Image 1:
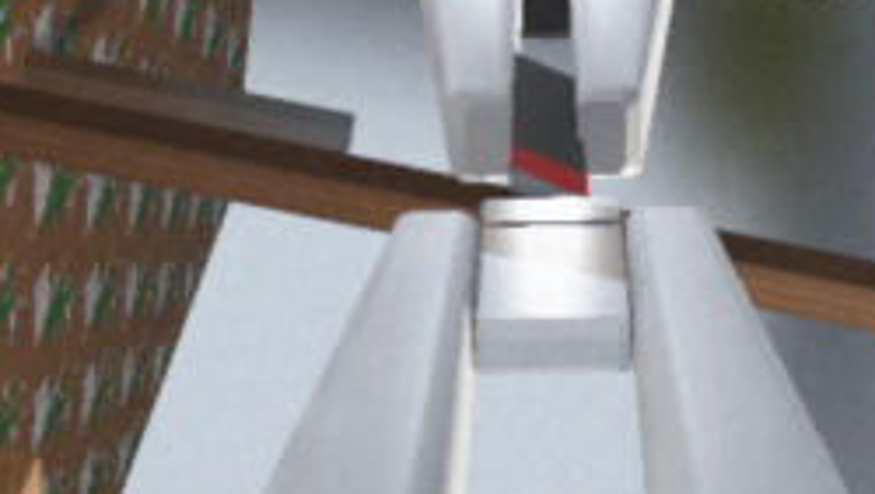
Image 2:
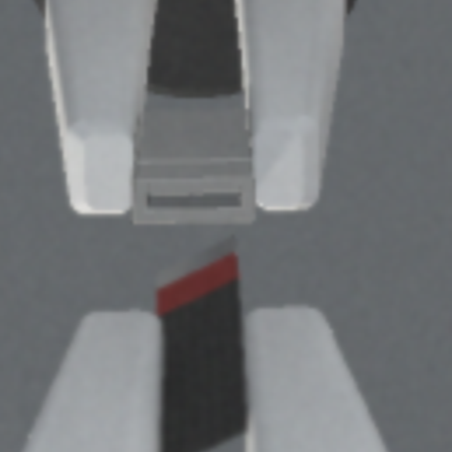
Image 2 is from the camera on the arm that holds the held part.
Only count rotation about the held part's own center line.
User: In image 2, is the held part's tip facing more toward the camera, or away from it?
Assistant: away
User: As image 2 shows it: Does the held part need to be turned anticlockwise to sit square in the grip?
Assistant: no
